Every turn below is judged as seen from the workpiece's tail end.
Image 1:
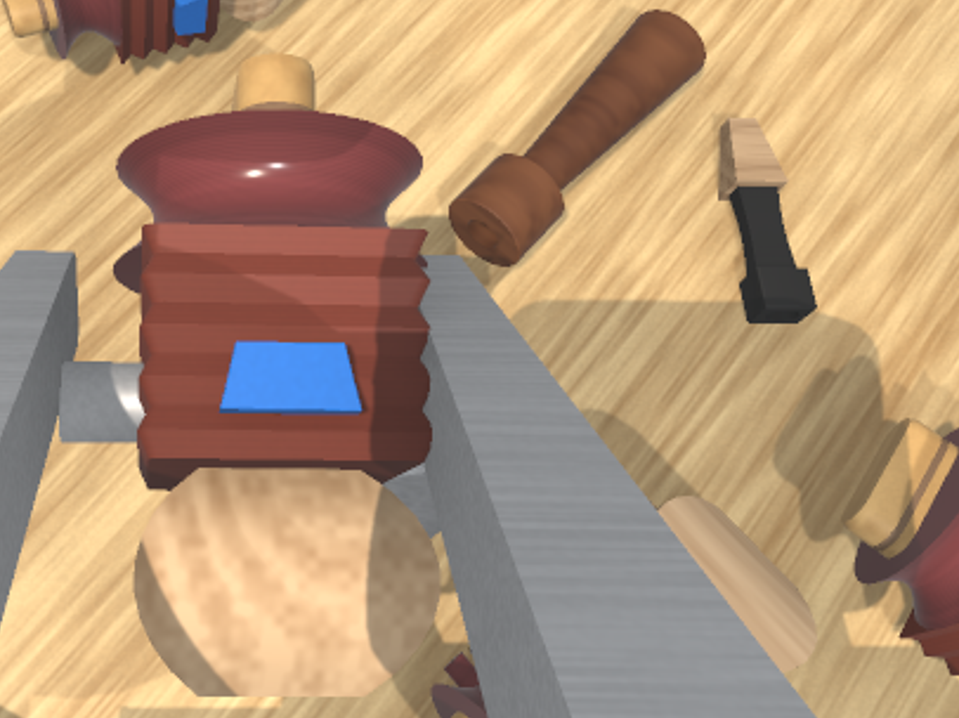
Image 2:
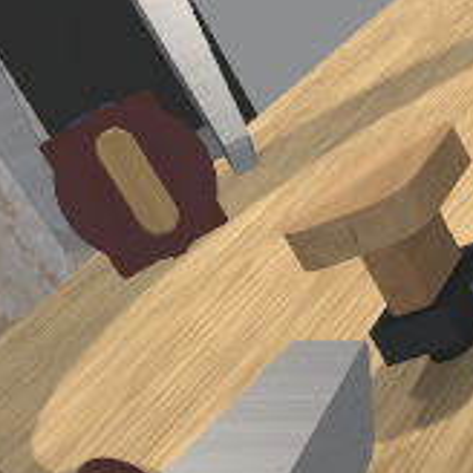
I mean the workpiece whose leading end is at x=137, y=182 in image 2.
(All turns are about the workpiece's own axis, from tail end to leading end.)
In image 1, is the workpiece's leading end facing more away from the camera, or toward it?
away
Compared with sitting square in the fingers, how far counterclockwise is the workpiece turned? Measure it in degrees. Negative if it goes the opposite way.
-4
